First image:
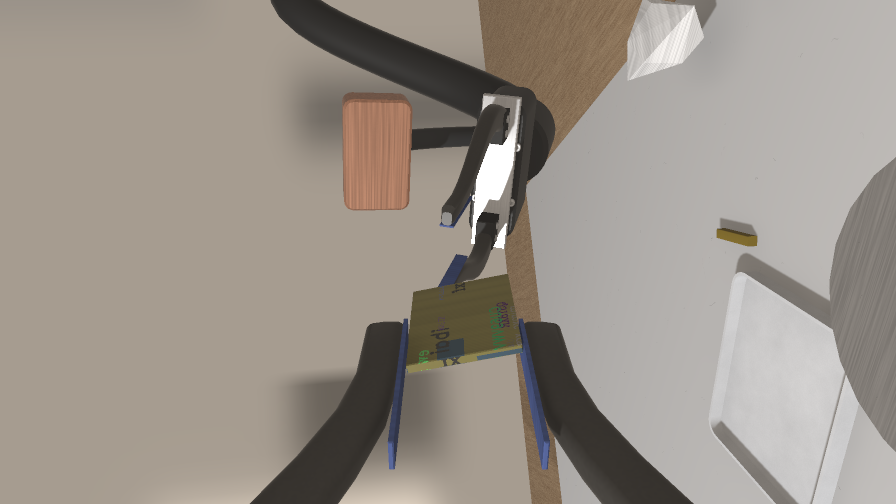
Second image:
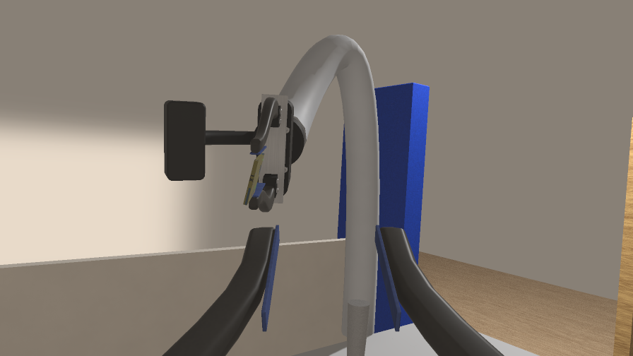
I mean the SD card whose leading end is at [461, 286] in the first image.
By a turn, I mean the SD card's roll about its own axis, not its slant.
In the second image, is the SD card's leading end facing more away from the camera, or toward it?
Toward

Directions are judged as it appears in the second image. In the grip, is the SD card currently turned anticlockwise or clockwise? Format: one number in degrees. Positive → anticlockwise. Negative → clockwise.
-12

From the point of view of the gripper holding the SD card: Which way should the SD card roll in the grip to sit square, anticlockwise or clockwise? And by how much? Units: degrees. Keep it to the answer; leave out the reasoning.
Clockwise, 12°

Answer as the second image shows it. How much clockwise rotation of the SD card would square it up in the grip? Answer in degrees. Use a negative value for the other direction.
-12

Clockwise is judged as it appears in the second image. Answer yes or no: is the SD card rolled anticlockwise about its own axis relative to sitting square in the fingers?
No
